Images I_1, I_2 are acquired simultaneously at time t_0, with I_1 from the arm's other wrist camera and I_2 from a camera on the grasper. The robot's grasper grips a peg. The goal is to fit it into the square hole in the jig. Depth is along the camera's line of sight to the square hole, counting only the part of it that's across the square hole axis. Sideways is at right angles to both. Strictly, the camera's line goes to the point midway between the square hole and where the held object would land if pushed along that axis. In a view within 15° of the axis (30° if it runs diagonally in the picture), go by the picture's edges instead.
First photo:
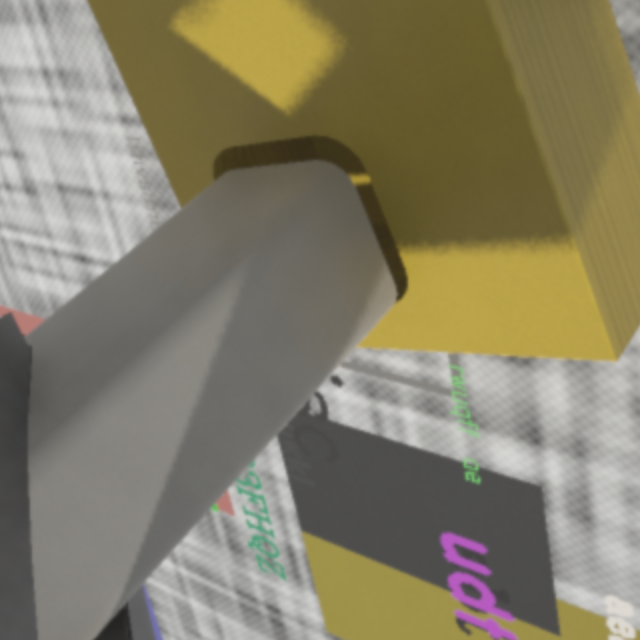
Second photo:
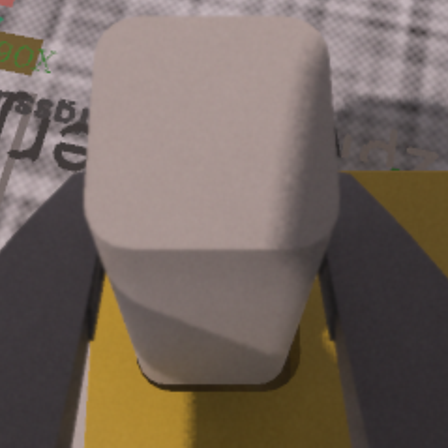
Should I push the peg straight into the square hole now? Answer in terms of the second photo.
Yes. It's lined up and straight, so guide it straight in.
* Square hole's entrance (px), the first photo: (305, 225)
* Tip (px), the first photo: (303, 239)
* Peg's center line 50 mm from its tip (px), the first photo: (109, 423)
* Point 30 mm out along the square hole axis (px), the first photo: (198, 324)
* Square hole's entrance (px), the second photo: (218, 304)
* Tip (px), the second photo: (211, 306)
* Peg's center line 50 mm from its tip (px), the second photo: (211, 232)
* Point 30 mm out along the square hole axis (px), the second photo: (219, 265)
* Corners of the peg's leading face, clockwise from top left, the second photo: (142, 233), (281, 233), (286, 384), (136, 384)
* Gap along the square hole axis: 3 mm
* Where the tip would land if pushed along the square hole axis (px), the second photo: (211, 309)
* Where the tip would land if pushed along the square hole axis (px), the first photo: (312, 231)
